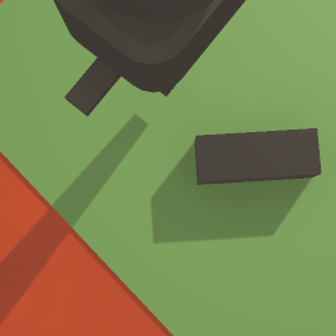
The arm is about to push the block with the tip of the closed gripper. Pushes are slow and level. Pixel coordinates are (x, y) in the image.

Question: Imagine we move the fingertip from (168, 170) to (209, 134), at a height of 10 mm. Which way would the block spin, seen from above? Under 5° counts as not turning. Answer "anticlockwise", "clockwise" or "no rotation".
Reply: clockwise
